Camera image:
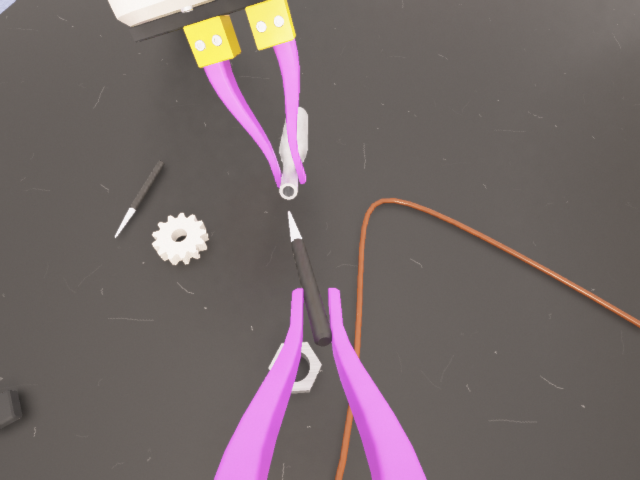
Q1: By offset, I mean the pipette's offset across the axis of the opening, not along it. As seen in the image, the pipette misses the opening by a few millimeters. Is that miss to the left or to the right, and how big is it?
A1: To the right, 1 mm
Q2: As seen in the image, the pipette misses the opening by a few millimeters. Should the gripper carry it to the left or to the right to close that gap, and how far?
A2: To the left, 1 mm
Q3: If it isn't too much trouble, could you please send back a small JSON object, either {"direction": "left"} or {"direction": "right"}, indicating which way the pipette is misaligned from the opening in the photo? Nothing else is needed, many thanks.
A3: {"direction": "right"}
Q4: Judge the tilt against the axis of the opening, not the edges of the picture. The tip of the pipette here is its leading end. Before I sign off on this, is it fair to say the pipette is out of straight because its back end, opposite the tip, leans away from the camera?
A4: No
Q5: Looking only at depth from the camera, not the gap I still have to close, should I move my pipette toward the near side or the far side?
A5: Toward the near side.
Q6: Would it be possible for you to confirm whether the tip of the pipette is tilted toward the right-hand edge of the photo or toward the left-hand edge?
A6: It is tilted toward the left-hand edge.
